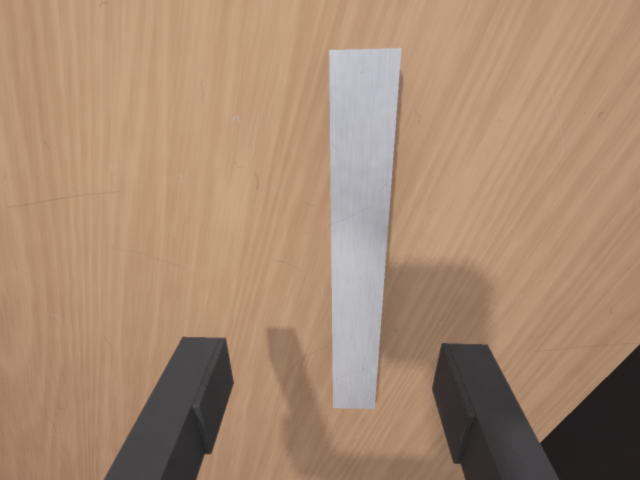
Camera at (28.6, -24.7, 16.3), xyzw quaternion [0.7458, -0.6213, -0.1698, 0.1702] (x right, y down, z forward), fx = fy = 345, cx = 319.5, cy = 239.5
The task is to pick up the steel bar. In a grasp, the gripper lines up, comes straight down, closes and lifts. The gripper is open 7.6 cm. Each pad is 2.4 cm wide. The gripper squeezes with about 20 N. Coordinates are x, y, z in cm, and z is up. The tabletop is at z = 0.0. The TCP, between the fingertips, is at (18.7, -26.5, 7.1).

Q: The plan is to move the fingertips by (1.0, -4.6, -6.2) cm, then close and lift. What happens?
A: A finger hits the steel bar on the way in.

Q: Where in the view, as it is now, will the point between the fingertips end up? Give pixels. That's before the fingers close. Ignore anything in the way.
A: (422, 270)

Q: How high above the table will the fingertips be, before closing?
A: 0.8 cm

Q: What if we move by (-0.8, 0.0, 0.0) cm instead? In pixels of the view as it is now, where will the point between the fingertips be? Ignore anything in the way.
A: (327, 378)

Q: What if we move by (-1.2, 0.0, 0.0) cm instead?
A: (326, 385)

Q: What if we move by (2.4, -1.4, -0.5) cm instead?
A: (382, 311)

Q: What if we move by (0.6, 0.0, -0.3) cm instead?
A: (334, 347)
